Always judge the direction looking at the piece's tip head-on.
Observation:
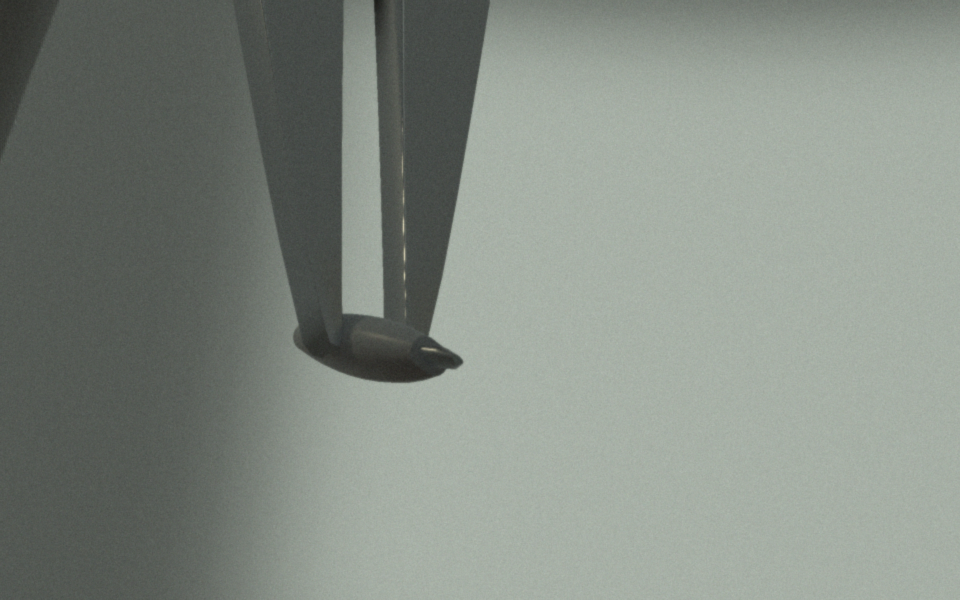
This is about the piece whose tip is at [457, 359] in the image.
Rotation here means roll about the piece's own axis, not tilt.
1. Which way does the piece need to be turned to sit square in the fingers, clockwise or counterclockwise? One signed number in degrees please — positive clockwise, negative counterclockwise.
-17

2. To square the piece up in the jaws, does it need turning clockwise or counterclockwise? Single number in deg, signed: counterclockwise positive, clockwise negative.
17
